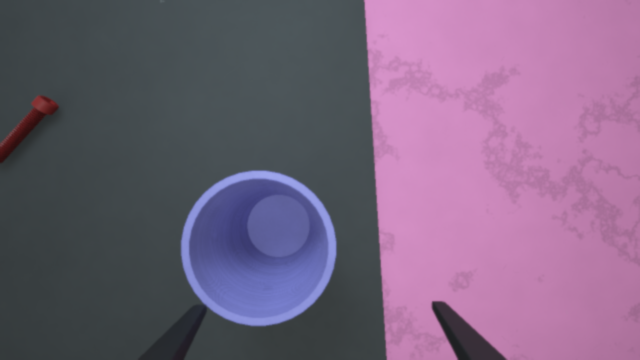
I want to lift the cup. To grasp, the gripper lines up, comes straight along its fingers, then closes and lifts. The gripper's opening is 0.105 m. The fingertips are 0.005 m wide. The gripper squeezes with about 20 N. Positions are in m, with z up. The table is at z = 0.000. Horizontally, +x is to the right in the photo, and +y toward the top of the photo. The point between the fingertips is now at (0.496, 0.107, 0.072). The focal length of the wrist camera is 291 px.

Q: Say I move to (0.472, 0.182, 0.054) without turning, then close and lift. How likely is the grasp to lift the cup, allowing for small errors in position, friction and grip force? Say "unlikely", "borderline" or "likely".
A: unlikely
